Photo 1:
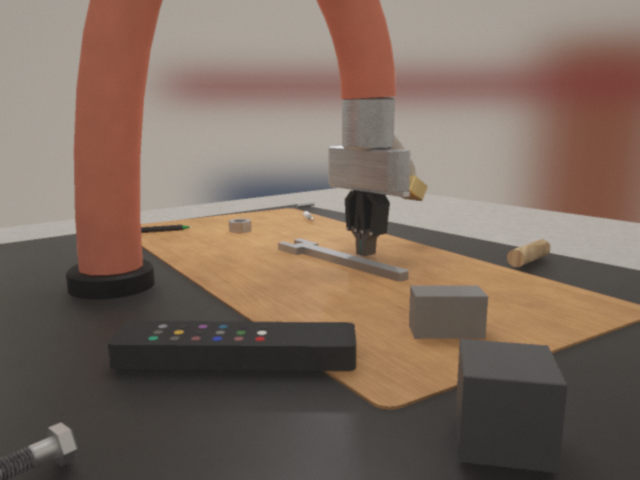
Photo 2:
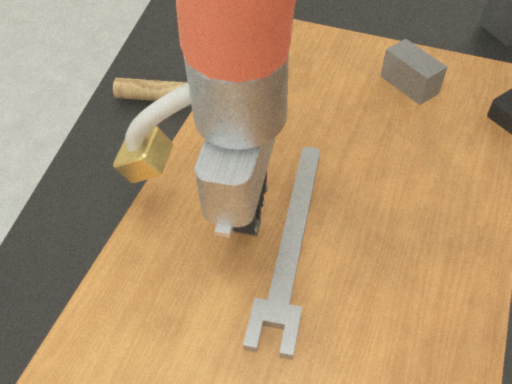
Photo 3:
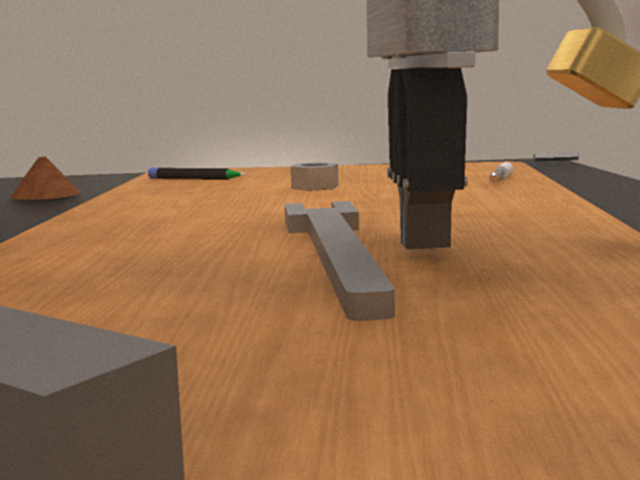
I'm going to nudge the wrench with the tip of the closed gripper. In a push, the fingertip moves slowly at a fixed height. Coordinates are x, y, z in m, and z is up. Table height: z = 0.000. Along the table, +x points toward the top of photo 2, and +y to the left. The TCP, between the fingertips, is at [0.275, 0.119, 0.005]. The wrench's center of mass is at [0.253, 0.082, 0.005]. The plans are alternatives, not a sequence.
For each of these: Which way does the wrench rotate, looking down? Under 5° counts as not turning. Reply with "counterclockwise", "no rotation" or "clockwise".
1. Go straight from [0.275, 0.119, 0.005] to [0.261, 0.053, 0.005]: clockwise
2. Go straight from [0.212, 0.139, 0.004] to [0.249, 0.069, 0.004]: counterclockwise
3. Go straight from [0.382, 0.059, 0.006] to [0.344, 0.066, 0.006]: no rotation
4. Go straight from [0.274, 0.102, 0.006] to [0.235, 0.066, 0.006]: no rotation
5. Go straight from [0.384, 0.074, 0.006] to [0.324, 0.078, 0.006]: no rotation
